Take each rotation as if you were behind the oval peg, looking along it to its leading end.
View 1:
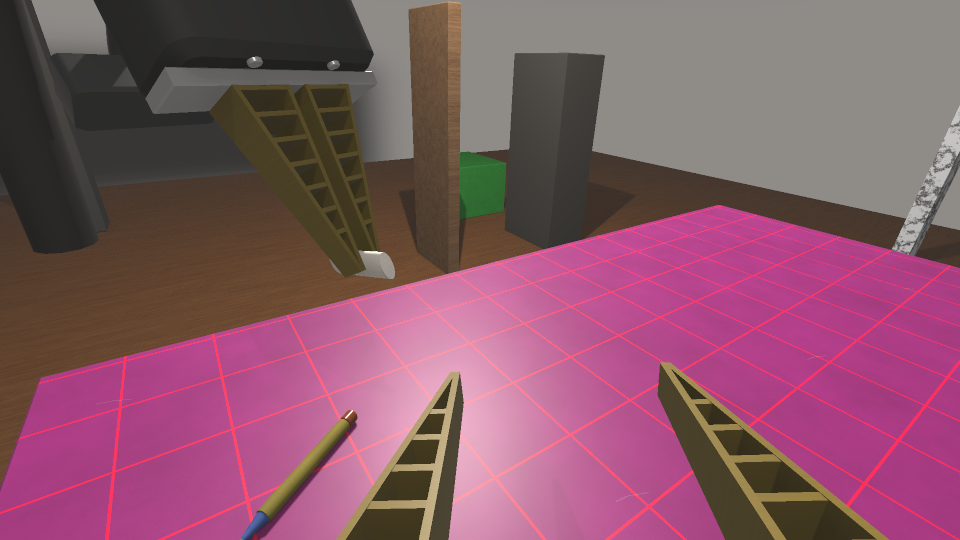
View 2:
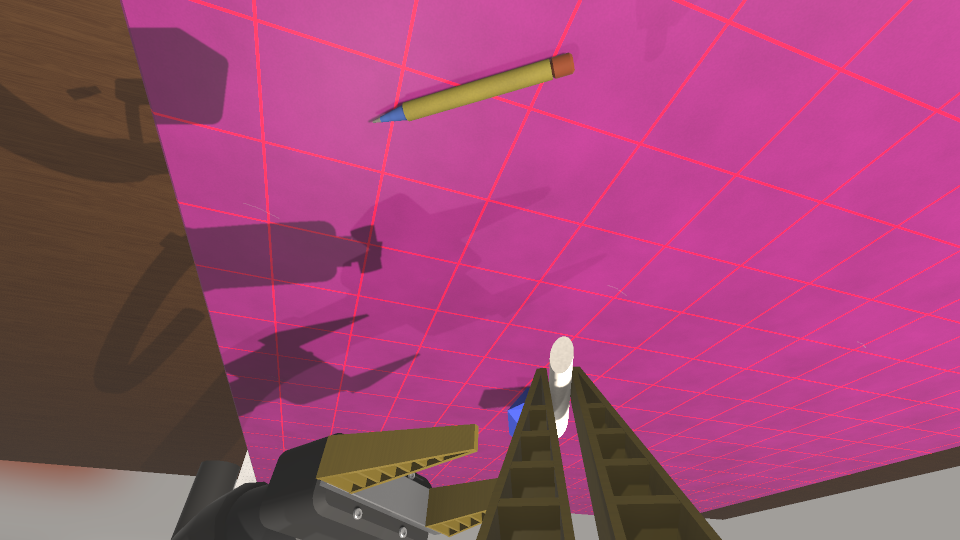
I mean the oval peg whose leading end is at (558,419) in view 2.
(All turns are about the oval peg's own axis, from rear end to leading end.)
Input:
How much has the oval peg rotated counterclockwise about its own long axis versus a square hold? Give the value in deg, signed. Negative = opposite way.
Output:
-15
